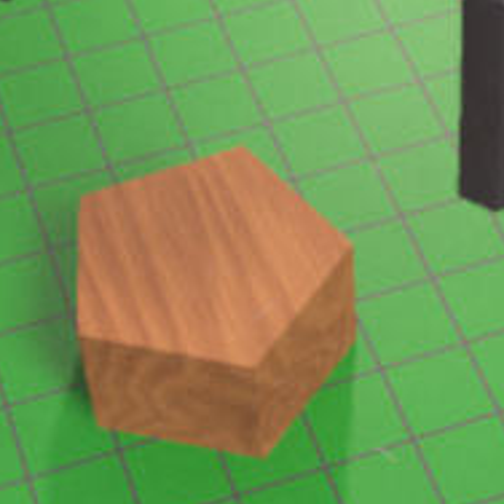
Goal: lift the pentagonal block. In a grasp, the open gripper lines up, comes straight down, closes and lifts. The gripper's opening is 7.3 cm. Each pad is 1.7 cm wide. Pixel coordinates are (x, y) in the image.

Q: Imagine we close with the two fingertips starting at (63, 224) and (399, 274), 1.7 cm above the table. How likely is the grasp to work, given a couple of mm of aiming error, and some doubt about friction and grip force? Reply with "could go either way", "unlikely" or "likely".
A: likely
